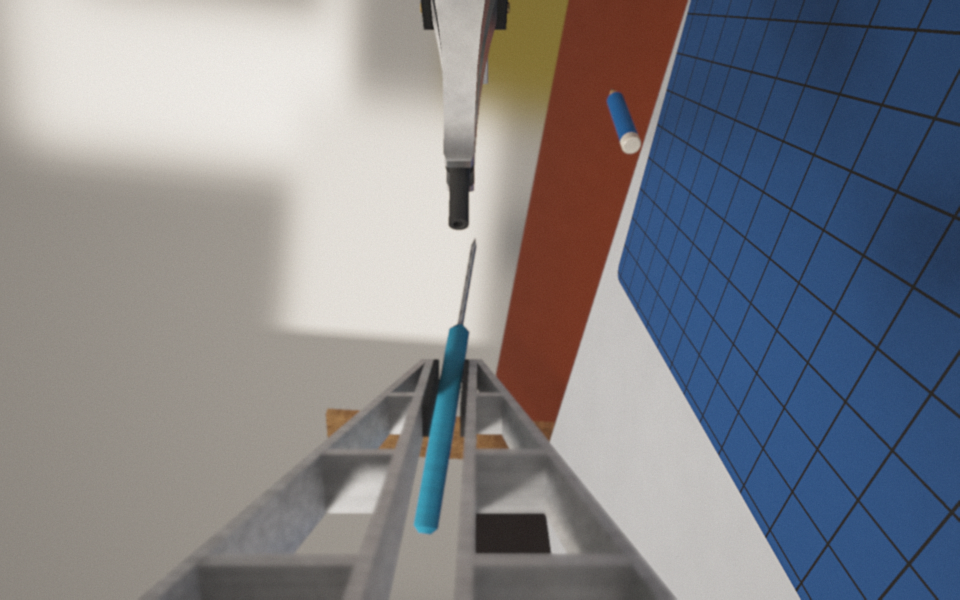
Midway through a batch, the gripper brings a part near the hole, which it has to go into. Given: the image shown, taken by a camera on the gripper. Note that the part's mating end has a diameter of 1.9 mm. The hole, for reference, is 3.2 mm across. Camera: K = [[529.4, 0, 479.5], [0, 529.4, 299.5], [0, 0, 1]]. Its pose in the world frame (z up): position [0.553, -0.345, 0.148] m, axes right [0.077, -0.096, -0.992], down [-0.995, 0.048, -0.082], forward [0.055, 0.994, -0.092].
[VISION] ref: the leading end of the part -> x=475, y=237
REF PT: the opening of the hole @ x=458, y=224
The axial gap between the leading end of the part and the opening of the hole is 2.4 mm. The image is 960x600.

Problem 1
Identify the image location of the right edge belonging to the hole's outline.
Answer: x=463, y=224
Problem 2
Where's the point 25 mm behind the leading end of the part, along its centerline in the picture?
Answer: x=462, y=312
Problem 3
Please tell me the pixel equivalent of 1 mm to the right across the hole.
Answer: 3.3
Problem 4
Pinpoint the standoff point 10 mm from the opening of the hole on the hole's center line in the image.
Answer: x=458, y=253
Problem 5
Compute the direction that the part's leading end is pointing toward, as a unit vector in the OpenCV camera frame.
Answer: [0.14, -0.90, 0.41]
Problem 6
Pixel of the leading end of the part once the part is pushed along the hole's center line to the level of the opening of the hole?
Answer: x=475, y=231
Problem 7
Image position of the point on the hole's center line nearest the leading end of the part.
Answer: x=458, y=231
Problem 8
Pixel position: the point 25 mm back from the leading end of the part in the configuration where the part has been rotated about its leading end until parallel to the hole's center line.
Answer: x=474, y=313
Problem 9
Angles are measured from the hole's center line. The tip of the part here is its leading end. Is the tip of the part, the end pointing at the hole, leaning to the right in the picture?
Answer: Yes
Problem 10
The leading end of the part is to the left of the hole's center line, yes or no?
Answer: no
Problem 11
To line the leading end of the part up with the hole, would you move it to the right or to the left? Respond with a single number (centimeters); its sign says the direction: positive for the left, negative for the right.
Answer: 0.50
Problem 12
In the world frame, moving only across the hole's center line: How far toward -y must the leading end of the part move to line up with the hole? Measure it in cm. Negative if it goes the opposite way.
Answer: 0.29
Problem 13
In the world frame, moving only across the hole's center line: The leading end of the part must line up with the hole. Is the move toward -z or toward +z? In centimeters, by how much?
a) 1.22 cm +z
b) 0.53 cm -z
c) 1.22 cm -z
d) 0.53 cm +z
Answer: d
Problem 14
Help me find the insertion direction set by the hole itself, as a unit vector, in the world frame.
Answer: [0.92, 0.38, 0.04]
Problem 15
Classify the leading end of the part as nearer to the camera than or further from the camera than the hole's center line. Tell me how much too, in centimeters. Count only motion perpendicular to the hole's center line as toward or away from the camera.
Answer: further, 0.35 cm
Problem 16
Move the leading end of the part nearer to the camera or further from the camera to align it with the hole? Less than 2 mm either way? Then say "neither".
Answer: nearer
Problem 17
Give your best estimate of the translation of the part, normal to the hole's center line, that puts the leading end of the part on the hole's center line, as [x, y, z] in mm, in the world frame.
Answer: [1.0, -2.9, 5.3]
